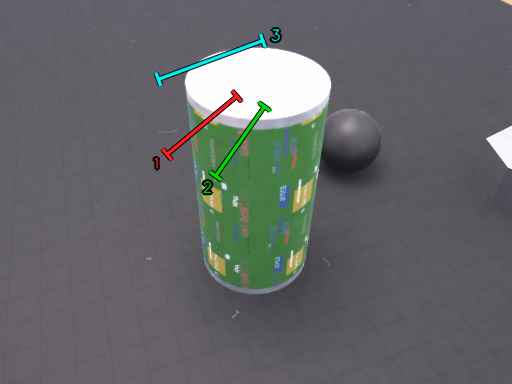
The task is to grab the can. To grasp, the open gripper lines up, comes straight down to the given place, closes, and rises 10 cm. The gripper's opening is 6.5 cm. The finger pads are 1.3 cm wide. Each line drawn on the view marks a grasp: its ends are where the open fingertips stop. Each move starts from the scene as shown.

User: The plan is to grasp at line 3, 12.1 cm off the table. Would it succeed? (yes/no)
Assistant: no

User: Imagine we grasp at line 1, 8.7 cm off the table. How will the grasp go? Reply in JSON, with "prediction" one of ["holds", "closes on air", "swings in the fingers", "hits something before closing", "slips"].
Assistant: {"prediction": "slips"}
